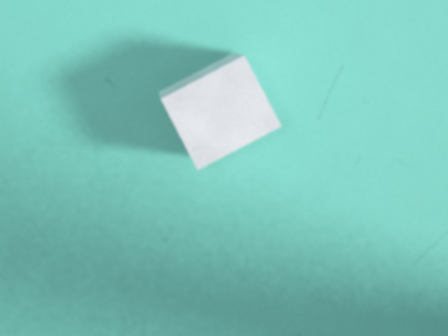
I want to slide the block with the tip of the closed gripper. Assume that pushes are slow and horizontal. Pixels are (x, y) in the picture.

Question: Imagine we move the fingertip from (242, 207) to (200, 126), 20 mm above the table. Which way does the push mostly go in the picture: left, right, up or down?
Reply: up

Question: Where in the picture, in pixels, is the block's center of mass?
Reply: (217, 108)

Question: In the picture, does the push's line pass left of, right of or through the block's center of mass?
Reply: Left of it

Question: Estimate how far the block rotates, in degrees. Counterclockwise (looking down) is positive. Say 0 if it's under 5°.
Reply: -23
